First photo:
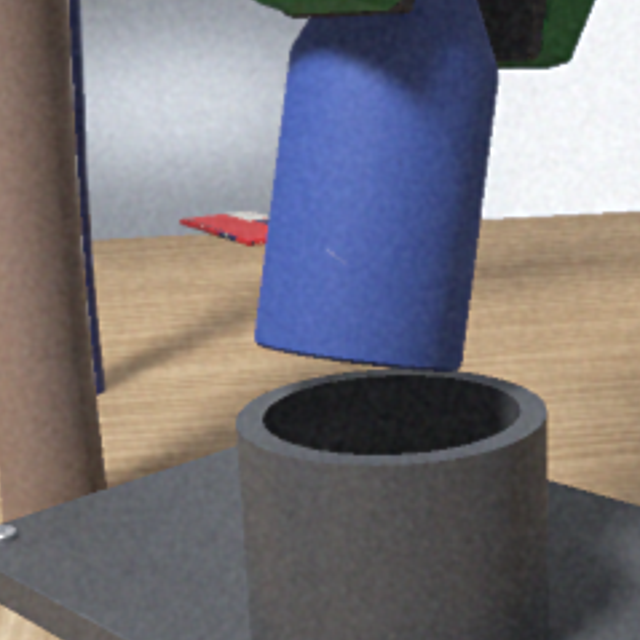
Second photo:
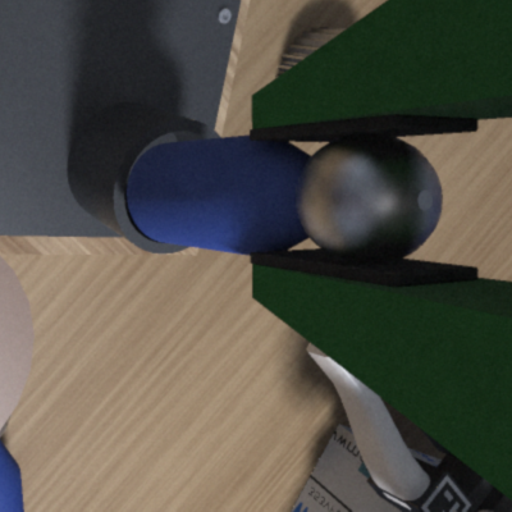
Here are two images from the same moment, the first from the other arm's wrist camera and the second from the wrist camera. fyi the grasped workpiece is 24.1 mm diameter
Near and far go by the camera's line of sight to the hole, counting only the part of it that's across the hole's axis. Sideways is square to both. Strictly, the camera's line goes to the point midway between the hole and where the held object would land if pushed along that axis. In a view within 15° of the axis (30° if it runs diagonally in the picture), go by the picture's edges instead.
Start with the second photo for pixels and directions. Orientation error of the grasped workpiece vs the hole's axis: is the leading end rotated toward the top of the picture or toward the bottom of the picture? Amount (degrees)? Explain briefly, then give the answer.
Leading end at (169, 192)
50 mm back along its center line: (329, 197)
If it were straight, that would be at (325, 270)
The difference has a component of 67.6 px toward the top of the picture
At about 5.78 px/mm, that's 67.6 / 5.78 = 11.7 mm
Its rear end leans asin(11.7 / 50) = 14° that way, so its leading end points toward the bottom of the picture
=> down, 14°
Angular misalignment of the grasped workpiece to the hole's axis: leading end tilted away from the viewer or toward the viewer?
away
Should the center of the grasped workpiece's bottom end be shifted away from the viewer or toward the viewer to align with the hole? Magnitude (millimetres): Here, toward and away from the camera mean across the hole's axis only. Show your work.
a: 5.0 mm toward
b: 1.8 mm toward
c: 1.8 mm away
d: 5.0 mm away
The second photo: leading end at (169, 192), hole at (175, 188)
The first photo: leading end at (357, 357), hole at (391, 411)
Let g be the gap along the axis, d the offset away from the second photo's camera, and s the offset downward in the second photo
s ≈ 1.7 mm
In the second photo it looks -0.7 mm out along the axis: 0.61 g + 0.8 d - 0.01 s = -0.7
In the first photo it looks 6.4 mm out along the axis: 0.95 g - 0.28 d - 0.13 s = 6.4
Solving: g = 5.5 mm, d = -5.0 mm
=> d
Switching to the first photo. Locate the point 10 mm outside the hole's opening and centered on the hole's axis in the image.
(388, 325)
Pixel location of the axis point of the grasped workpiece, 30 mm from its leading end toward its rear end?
(390, 97)
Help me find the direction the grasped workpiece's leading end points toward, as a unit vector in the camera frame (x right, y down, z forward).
[-0.13, 0.99, 0.04]
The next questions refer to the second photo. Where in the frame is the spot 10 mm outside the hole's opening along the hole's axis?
(198, 199)
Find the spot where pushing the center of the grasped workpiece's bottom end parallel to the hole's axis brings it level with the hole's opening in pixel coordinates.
(157, 186)
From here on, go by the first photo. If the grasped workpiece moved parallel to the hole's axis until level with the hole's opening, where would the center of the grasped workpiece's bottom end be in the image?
(359, 402)
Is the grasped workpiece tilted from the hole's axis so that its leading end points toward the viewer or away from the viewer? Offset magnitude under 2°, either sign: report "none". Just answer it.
toward
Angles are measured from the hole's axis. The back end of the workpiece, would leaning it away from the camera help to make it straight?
No
